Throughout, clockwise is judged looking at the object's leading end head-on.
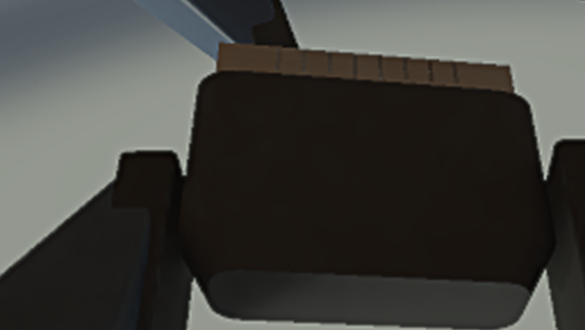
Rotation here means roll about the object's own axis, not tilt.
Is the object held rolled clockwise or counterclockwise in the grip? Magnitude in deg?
8 degrees counterclockwise
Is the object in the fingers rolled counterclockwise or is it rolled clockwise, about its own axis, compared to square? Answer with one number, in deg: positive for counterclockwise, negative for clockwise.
8
